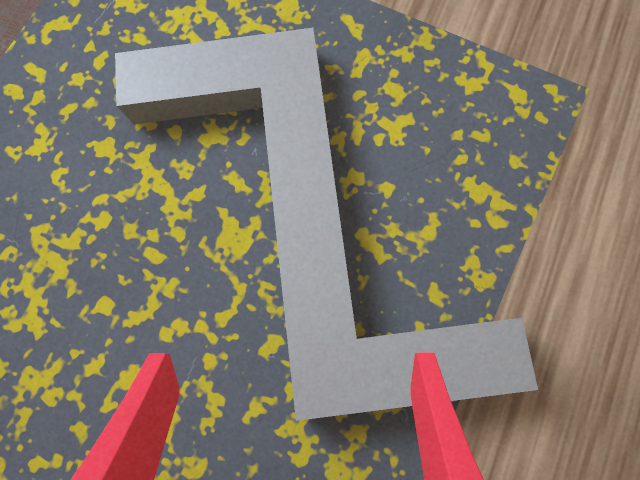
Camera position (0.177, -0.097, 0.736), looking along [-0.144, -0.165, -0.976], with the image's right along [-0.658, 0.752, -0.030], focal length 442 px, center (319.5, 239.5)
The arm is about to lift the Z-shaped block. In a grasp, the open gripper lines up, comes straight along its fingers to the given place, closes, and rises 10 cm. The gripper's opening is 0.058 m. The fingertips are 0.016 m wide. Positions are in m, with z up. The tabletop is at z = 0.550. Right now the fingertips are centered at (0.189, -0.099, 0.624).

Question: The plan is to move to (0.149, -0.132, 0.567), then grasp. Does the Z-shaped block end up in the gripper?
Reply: Yes

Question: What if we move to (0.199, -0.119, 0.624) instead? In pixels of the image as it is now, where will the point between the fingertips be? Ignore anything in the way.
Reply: (206, 348)

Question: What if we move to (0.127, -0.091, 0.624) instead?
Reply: (473, 206)
